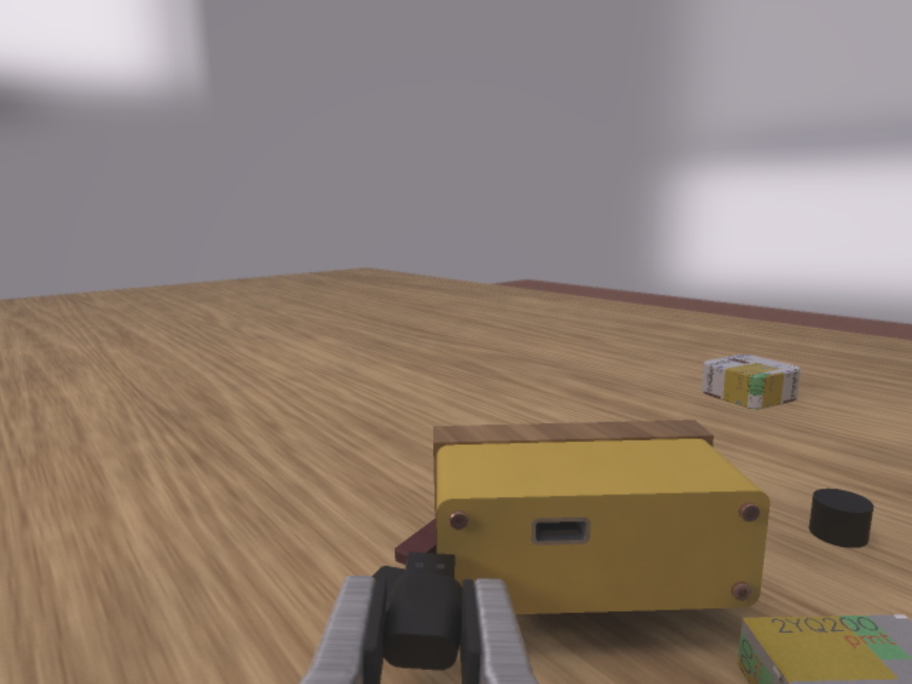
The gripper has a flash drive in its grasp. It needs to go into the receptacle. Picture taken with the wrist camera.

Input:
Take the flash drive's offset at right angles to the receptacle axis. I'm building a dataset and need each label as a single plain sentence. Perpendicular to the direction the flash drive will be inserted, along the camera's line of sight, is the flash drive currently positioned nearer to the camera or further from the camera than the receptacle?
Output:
It is positioned further from the camera.

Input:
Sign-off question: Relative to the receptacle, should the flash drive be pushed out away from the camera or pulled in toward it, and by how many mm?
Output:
In toward the camera, 1.7 mm

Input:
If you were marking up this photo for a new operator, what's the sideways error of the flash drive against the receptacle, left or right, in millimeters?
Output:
Left, 33.7 mm

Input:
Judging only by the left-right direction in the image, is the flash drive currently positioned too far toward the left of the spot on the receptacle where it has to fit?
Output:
Yes

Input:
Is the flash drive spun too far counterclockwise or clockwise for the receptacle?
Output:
Clockwise

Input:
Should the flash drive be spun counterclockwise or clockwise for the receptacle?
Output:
Counterclockwise

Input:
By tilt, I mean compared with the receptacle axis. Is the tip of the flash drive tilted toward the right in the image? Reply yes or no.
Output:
yes
